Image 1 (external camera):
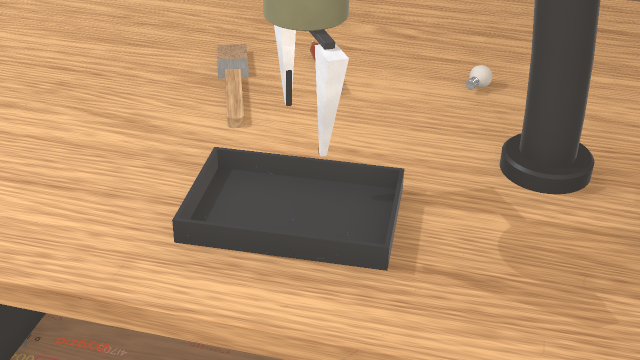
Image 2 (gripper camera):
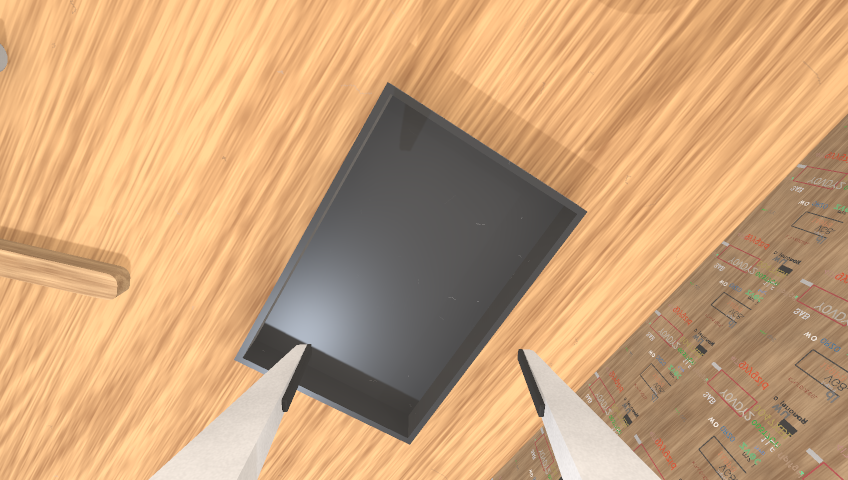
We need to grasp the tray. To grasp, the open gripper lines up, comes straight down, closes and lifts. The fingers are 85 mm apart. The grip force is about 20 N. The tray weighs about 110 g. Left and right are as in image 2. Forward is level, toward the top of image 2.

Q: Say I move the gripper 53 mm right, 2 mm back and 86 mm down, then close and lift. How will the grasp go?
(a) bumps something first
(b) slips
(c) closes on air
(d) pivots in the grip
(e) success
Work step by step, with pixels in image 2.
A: Open fingertips: [434, 271] and [573, 274]
Their height above the table: 9 mm
Way in: clear.
The fingers overlap it by 15 mm from their tips.
Width at the pads: 6 mm
Once gripped, the pads press on it about 25° from head-on.
Weight: about 110 g
Center of mass: [401, 277], 74 mm horizontally from the middle of where it's gripped
That's more twist than the pads can resist.
Answer: d

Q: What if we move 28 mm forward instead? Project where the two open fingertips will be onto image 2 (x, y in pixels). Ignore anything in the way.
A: [306, 286] and [522, 291]

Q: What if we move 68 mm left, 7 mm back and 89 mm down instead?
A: [238, 277] and [376, 281]

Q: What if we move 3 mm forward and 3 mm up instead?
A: [308, 346] and [519, 351]
